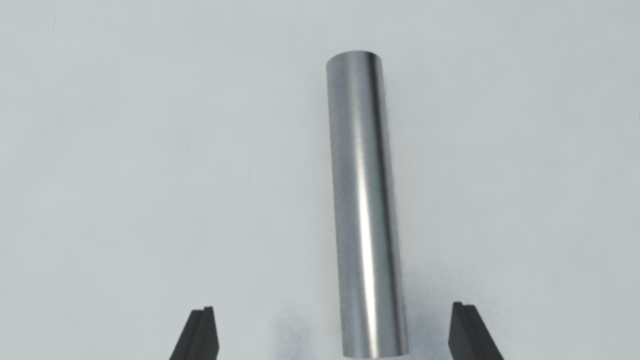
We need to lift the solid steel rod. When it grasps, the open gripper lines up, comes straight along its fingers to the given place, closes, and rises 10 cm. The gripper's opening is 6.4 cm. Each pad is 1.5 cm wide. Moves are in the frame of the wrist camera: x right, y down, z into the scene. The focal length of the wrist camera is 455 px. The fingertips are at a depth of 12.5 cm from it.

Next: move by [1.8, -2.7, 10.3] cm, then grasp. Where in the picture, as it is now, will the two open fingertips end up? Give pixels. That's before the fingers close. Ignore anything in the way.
[298, 205] and [426, 203]

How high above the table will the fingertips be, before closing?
1.2 cm

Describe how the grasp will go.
It's held firmly, and lifts cleanly.

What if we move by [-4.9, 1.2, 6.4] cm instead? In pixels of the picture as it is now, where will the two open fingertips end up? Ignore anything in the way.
[133, 305] and [286, 302]

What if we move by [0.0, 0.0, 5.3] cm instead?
[247, 283] and [411, 280]

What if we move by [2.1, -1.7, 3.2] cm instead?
[299, 247] and [485, 243]
